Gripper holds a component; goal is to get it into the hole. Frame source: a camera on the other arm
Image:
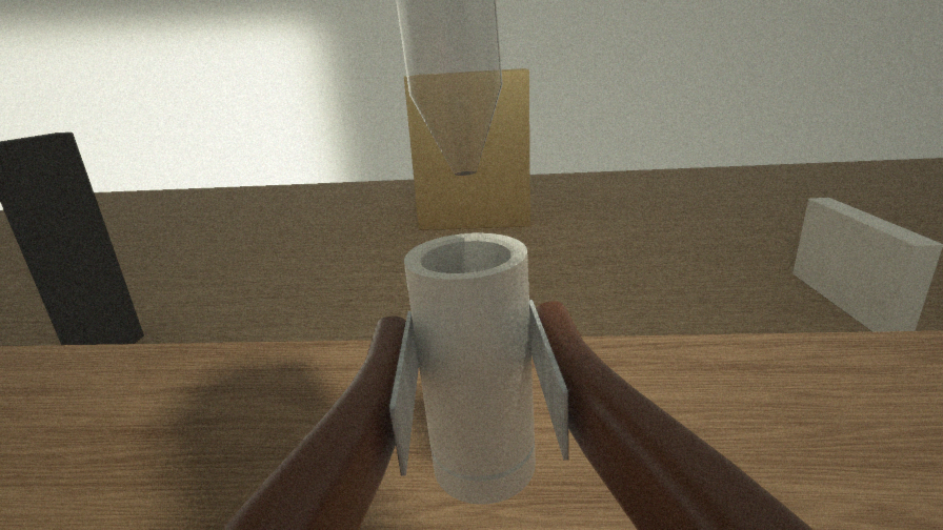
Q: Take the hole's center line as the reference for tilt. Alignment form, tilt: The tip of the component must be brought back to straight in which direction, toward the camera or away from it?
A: The tip must be brought back 2° away from the camera.

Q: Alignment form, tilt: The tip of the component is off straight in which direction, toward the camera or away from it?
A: The tip is off straight by 2° toward the camera.

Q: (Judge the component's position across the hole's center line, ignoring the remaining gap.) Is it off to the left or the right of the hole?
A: right

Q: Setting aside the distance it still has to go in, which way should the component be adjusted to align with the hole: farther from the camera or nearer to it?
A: Farther

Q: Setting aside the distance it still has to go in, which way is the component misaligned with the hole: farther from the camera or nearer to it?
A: Nearer
